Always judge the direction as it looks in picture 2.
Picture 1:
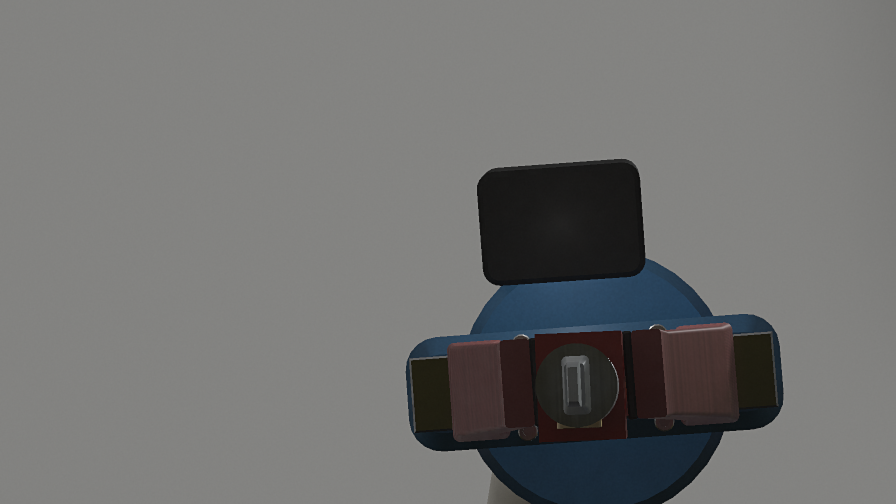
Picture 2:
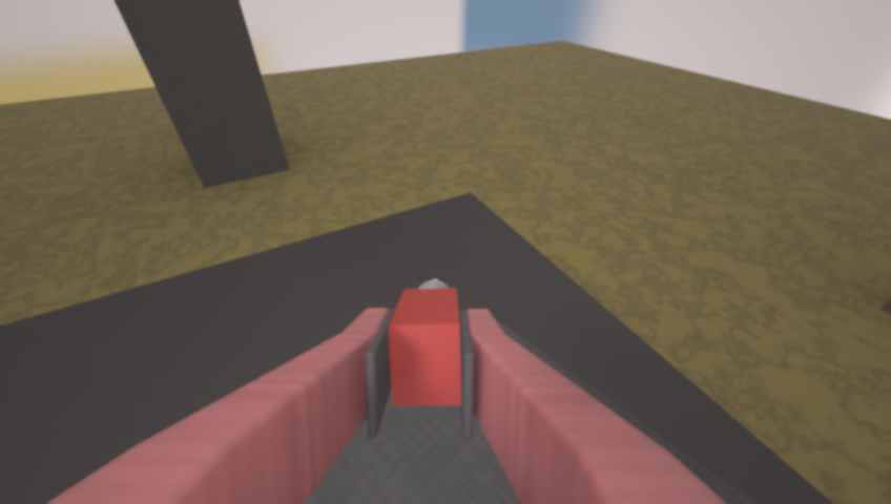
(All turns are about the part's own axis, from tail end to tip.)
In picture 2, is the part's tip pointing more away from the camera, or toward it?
away

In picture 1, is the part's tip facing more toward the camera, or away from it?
toward

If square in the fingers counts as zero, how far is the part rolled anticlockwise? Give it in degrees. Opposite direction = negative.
2
